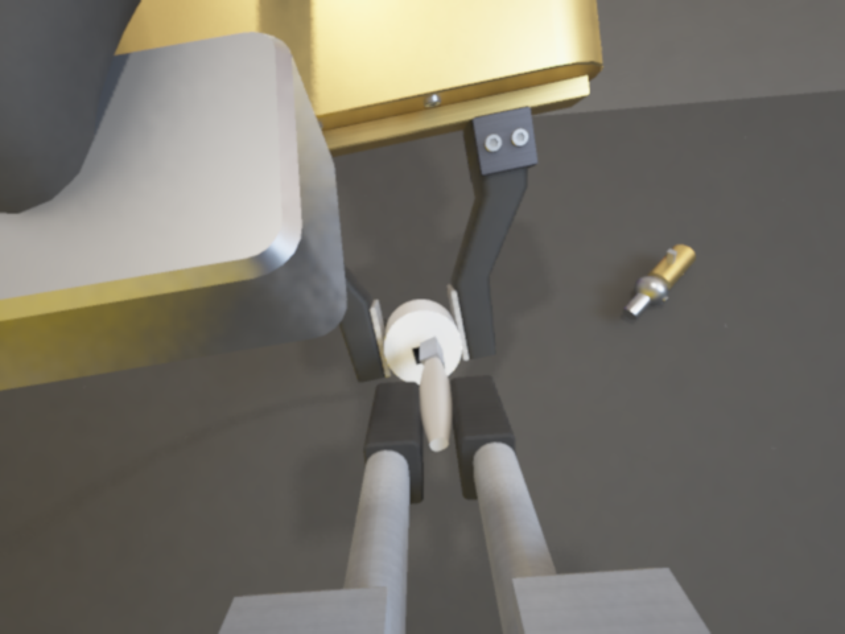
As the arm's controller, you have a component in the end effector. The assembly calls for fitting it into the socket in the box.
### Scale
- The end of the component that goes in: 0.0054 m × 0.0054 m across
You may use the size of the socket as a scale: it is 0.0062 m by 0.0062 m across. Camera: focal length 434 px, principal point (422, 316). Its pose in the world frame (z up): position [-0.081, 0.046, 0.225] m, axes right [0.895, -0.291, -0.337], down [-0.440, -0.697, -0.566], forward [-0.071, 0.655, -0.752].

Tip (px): (431, 346)
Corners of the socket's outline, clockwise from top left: (411, 348), (429, 343), (434, 360), (416, 365)
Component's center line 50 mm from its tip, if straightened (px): (449, 426)
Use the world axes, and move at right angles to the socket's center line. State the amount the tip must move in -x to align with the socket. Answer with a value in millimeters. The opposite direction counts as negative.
4
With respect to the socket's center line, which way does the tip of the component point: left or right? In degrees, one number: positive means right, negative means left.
3
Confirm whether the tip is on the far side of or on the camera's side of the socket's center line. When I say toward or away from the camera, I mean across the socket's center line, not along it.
Camera's side
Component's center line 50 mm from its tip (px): (438, 435)
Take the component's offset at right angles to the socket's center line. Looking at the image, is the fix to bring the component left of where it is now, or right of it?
The fix is to bring it left.
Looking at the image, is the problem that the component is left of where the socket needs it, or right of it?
It's right of it.
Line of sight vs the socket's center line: 20°
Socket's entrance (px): (422, 354)
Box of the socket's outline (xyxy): [411, 343, 434, 365]
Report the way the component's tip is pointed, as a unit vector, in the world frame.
[0.06, 0.84, -0.54]
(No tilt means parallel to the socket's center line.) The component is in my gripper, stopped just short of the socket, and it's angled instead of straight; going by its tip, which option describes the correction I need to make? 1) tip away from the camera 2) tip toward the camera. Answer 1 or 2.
1
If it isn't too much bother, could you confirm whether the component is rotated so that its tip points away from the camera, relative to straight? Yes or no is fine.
No
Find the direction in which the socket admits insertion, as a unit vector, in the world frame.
[0.00, 0.83, -0.56]
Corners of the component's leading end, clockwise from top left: (419, 342), (435, 335), (442, 349), (427, 356)
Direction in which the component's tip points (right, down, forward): [-0.01, -0.30, 0.95]
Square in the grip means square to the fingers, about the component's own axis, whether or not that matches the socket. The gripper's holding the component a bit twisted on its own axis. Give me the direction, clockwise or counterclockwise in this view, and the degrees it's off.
Counterclockwise, 21°
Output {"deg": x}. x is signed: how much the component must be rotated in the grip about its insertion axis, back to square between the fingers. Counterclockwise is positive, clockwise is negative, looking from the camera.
{"deg": -21}
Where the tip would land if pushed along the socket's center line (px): (430, 341)
